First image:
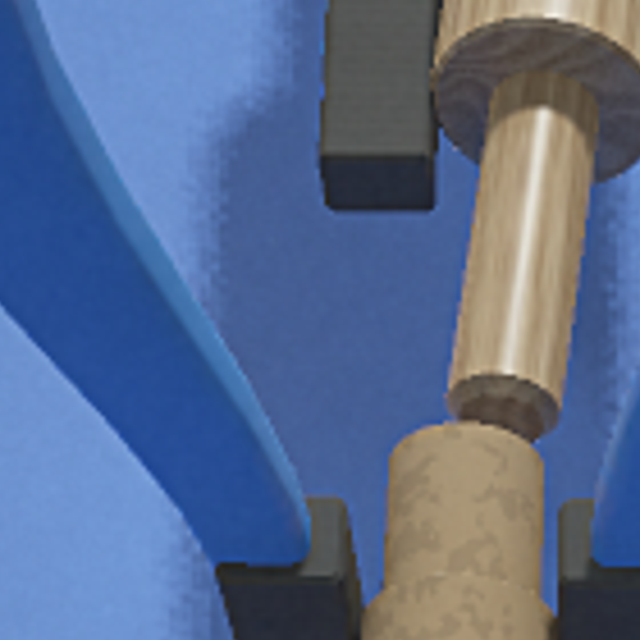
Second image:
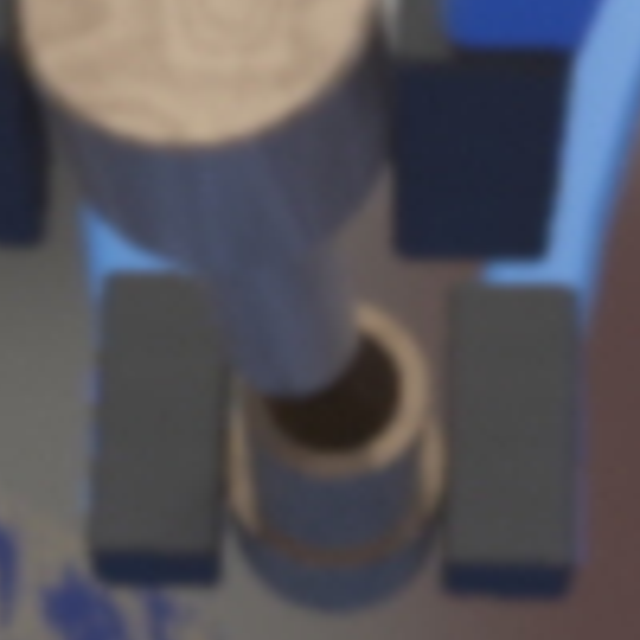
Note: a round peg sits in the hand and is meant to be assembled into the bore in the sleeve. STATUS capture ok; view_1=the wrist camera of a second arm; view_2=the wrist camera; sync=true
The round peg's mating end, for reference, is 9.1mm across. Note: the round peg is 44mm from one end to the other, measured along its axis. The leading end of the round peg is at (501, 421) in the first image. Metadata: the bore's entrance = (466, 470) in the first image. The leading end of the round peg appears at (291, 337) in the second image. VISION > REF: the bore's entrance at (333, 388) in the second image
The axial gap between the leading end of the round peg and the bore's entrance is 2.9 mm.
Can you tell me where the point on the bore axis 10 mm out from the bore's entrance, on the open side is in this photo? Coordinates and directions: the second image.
(331, 328)
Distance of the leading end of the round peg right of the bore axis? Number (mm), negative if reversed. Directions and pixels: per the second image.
-2.6
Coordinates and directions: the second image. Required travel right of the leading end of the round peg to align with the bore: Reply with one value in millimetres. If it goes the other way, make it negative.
2.6
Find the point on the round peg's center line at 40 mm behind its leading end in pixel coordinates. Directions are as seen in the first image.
(558, 10)
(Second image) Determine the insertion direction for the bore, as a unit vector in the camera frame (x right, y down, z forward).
[-0.01, 0.22, 0.97]
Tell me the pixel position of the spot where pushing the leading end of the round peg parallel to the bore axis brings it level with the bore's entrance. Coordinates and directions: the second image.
(292, 354)
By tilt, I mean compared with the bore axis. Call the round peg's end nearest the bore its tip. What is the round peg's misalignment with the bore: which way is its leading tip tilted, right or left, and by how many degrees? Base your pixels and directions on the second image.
Right, 5 degrees
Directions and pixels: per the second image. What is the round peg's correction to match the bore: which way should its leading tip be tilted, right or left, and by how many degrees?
Left, 5 degrees
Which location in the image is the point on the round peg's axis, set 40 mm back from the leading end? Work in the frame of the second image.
(205, 25)
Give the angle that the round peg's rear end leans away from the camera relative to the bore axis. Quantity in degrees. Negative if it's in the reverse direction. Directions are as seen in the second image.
1
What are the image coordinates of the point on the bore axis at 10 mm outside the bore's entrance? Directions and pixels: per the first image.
(470, 363)
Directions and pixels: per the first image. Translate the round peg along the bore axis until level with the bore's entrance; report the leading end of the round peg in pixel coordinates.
(500, 452)
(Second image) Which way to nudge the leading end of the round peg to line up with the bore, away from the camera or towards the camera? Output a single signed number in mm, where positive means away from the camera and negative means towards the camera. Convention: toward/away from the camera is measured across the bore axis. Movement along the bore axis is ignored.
-2.6
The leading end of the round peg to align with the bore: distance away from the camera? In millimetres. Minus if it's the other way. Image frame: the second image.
-2.6
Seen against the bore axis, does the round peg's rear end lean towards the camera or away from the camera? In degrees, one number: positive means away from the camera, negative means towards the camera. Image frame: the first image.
-1
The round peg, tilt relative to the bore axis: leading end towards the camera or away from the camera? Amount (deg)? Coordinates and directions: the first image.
Away, 1°
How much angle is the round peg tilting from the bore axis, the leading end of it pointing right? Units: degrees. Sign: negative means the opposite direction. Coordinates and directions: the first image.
-5
